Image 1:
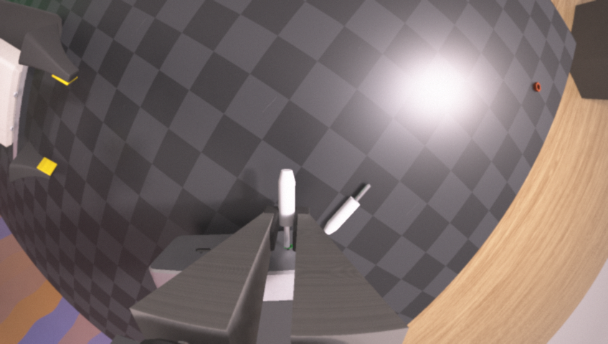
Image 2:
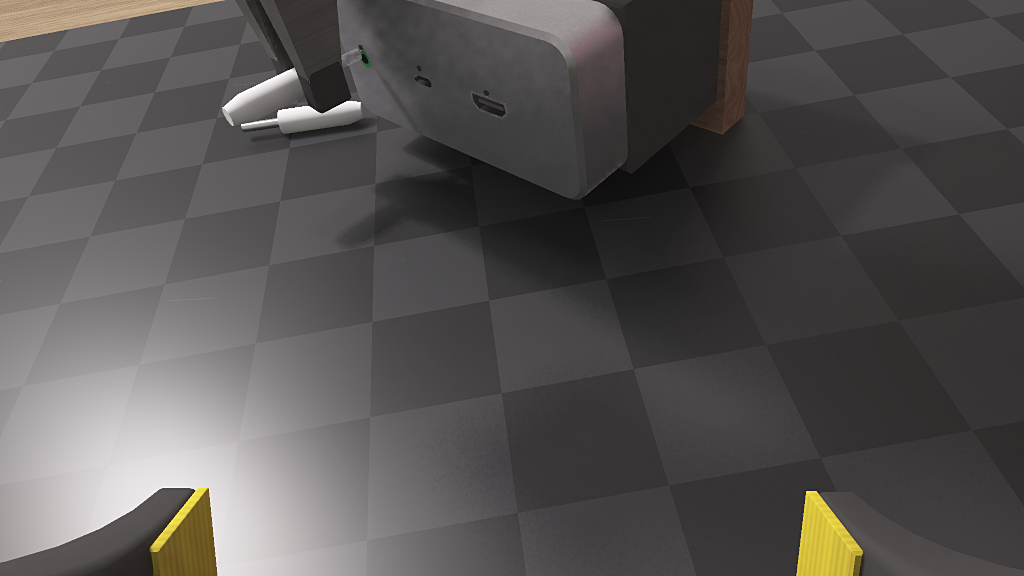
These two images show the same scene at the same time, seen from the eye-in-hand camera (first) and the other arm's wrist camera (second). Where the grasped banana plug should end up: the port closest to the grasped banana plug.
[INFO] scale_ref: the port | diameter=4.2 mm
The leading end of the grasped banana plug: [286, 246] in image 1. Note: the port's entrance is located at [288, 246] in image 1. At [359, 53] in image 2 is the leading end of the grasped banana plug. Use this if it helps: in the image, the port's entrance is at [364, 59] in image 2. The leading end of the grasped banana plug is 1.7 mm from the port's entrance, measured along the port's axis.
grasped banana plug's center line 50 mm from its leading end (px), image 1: [286, 176]
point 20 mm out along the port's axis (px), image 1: [285, 220]
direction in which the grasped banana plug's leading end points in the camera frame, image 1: [-0.02, 0.97, 0.23]
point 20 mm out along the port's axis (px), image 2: [322, 83]
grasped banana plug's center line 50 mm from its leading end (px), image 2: [238, 111]
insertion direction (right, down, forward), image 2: [0.67, -0.58, 0.46]
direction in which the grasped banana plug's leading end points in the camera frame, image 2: [0.75, -0.53, 0.40]
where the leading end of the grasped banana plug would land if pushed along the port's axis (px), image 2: [363, 51]
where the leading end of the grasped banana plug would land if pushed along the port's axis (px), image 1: [287, 248]
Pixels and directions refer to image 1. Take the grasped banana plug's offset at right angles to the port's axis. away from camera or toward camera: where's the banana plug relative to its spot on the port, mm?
toward camera, 3.3 mm
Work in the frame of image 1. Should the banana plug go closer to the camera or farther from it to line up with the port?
Farther
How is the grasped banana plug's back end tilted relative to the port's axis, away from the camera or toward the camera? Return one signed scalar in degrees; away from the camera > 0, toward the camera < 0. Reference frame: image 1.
-1
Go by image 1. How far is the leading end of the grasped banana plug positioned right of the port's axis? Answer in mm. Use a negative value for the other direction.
-1.2
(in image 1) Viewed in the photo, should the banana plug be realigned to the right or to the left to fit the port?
Right
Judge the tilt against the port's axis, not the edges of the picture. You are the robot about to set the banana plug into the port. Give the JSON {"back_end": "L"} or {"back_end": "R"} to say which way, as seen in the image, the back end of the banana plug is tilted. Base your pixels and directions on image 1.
{"back_end": "R"}
